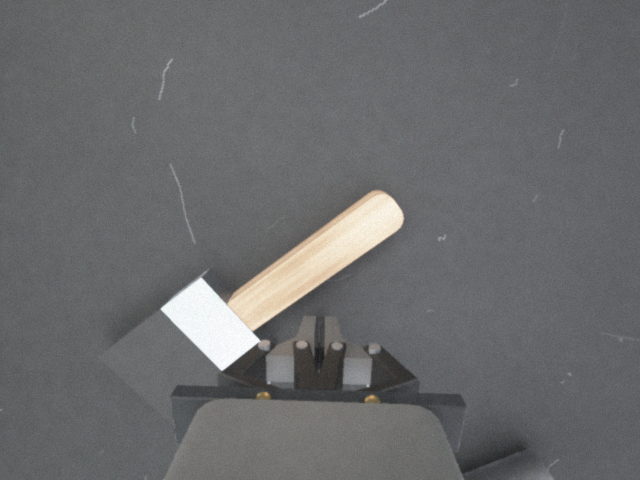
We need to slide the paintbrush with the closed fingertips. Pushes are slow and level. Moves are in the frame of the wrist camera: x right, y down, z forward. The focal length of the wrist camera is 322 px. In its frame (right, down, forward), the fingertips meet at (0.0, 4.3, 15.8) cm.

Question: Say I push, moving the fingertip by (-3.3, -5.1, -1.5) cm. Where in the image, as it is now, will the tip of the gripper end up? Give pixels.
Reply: (246, 222)

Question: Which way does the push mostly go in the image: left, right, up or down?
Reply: up

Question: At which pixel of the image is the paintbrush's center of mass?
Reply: (231, 319)

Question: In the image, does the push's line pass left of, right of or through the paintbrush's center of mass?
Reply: Right of it

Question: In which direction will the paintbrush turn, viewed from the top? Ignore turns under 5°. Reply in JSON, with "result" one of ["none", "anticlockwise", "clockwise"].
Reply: {"result": "anticlockwise"}
